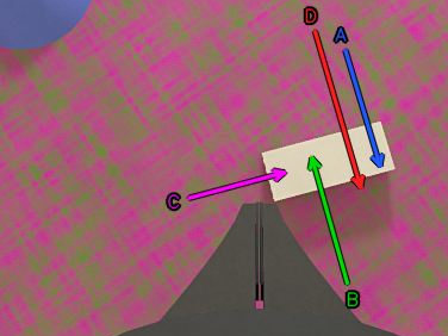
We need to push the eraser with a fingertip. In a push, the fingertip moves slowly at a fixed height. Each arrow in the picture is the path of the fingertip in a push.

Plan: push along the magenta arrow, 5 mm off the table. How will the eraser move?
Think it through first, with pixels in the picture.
The push goes from (189, 198) to (284, 172).
In the picture, it goes mostly right.
The center of mass is at (326, 161).
The push's line passes through the center of mass.
Pushing right, through the center of mass, slides it with almost no turn.
Answer: It slides along with almost no turn.
